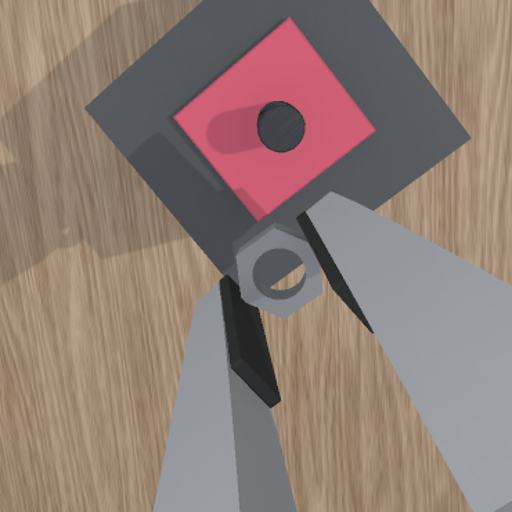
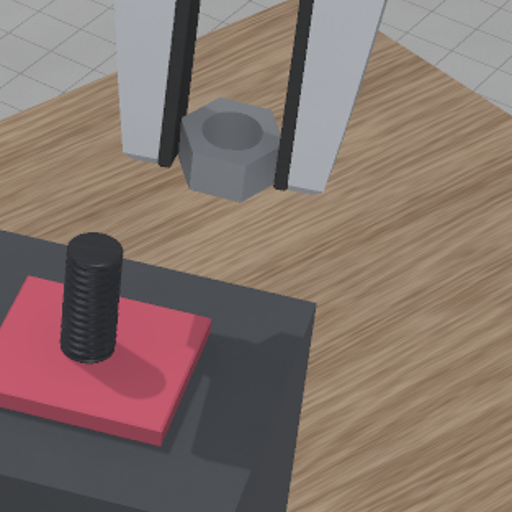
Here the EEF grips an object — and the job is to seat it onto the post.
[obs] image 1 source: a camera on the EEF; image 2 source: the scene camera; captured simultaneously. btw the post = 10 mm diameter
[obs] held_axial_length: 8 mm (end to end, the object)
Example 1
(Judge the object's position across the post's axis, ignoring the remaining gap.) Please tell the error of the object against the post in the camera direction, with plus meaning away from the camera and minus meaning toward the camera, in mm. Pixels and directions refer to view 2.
+17.2 mm

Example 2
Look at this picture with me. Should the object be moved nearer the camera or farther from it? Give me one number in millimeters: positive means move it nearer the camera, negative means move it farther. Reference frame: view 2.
+17.2 mm

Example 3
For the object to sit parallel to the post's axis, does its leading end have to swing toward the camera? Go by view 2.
Yes

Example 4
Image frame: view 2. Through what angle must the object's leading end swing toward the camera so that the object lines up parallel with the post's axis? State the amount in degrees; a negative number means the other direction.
5

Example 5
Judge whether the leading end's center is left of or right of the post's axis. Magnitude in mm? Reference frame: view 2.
Right, 21.4 mm

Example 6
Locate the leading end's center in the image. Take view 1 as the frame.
(280, 265)

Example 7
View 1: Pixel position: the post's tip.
(281, 128)

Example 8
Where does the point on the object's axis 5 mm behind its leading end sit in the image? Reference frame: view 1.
(279, 270)

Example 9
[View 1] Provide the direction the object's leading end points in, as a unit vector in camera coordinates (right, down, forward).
[0.19, -0.23, 0.95]

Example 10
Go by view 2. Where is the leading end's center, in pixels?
(228, 169)

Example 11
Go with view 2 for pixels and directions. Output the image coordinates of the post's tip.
(95, 248)

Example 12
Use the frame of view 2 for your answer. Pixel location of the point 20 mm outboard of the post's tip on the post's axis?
(102, 152)

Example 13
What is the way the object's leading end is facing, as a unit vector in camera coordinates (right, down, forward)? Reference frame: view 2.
[-0.03, 0.71, 0.70]

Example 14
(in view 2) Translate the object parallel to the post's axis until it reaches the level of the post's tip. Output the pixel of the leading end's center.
(224, 200)

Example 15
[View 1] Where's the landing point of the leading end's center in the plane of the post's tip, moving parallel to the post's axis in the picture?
(278, 257)

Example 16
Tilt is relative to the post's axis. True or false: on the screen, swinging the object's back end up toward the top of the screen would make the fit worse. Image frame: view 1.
True
